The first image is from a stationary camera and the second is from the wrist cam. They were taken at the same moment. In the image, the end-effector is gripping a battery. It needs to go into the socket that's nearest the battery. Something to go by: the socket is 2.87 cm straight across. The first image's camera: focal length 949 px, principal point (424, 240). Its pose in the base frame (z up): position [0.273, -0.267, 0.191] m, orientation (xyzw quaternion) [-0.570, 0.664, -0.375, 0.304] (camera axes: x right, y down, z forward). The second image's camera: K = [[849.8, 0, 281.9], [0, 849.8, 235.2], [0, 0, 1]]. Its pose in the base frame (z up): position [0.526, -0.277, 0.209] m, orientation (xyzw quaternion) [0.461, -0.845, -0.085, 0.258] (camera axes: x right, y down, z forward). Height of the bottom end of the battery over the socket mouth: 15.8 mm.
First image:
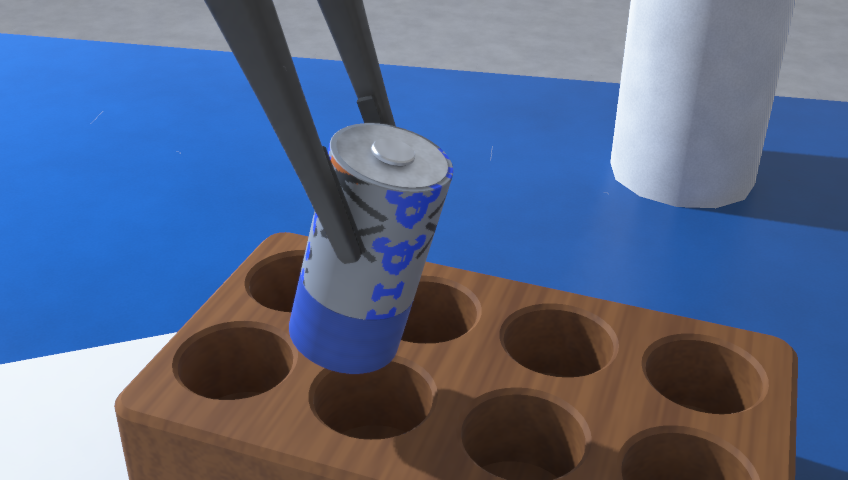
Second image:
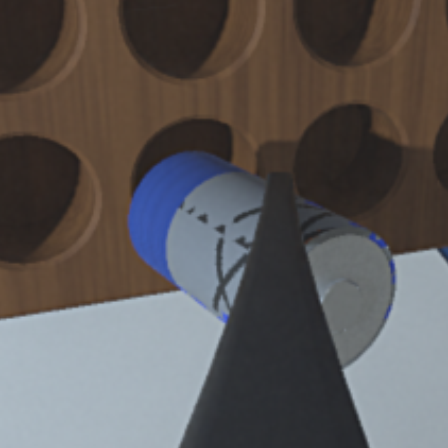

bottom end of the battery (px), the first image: (343, 335)
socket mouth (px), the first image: (373, 393)
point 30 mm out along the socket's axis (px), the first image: (372, 291)
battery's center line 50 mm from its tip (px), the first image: (392, 154)
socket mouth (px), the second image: (199, 182)
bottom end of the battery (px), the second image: (186, 212)
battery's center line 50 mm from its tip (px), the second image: (335, 304)
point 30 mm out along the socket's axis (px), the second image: (242, 233)
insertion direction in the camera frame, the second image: [-0.36, -0.38, 0.85]
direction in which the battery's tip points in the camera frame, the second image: [-0.56, -0.31, 0.77]
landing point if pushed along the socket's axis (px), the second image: (167, 187)
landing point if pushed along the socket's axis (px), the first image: (345, 387)
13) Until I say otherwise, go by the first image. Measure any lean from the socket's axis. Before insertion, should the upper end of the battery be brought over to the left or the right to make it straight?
left
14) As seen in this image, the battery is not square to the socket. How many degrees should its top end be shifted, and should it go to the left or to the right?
13 degrees, to the left
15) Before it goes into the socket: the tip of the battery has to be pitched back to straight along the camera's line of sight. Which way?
Toward the lens
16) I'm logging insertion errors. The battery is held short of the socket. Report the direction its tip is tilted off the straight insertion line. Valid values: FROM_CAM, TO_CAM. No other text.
FROM_CAM
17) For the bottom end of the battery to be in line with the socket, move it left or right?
right
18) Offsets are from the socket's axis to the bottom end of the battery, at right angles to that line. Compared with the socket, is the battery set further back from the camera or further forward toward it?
Further back
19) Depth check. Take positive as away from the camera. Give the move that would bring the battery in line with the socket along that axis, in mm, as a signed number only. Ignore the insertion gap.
-2.7
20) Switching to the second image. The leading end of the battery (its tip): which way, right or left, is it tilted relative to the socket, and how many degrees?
Left, 13°
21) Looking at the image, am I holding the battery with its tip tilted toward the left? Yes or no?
Yes
